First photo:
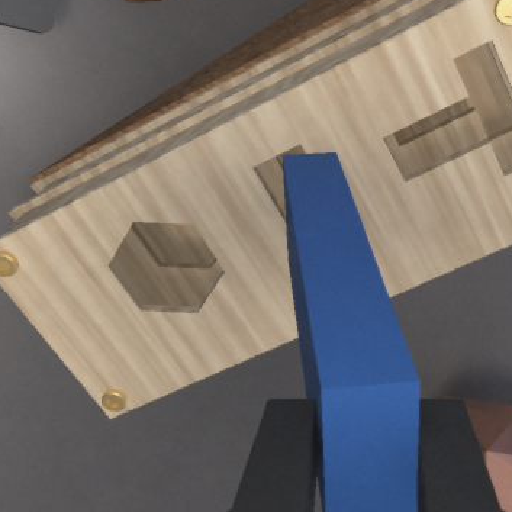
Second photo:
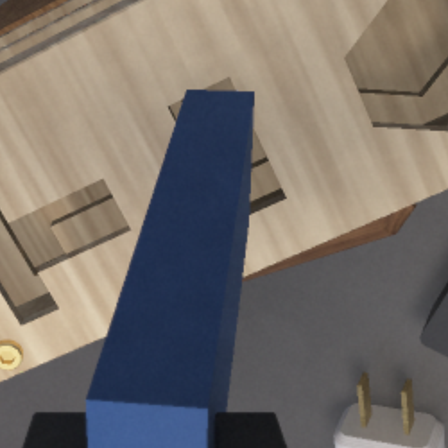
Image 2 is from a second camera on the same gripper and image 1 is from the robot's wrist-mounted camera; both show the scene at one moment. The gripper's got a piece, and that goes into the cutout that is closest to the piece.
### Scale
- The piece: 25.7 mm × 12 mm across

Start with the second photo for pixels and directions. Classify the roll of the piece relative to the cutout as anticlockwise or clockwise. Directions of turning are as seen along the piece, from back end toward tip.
clockwise

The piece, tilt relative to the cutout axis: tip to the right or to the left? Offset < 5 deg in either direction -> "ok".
right

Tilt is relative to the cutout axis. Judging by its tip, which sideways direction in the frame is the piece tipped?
Right

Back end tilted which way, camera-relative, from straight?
Away from the camera.
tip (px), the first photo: (311, 207)
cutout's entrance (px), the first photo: (303, 203)
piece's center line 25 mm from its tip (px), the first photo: (321, 251)
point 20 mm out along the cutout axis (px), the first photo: (299, 241)
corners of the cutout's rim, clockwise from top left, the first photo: (252, 167), (300, 144), (353, 237), (307, 258)
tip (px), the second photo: (218, 158)
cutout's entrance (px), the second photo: (228, 153)
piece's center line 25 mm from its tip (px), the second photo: (206, 216)
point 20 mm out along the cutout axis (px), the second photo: (234, 191)
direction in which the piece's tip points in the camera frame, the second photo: [0.16, -0.49, 0.86]
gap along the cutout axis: 3 mm
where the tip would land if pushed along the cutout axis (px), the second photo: (218, 153)
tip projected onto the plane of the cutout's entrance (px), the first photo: (312, 203)

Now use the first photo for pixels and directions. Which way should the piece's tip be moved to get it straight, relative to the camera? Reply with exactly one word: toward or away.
toward

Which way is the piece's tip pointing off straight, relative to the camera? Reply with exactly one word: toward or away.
away
